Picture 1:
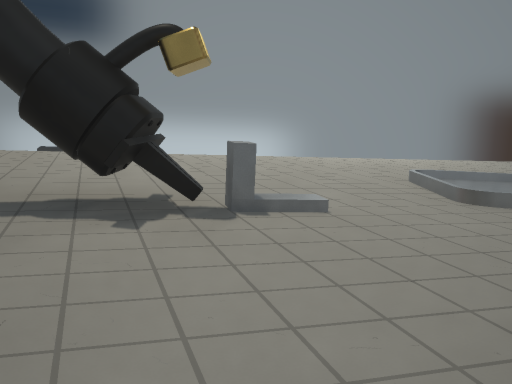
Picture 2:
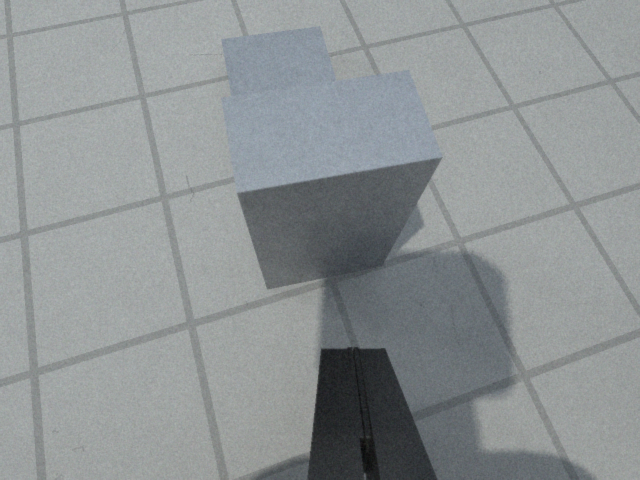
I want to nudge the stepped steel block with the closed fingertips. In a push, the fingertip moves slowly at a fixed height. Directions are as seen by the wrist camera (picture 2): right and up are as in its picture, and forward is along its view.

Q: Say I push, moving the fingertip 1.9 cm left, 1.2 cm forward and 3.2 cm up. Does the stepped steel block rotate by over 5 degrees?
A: Yes.

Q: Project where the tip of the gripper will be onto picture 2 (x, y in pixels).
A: (266, 216)

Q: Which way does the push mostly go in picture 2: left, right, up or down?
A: up

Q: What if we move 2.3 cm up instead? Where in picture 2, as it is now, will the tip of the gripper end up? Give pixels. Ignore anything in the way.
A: (351, 256)

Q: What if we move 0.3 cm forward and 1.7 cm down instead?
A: (350, 438)

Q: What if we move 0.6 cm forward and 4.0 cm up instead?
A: (349, 178)
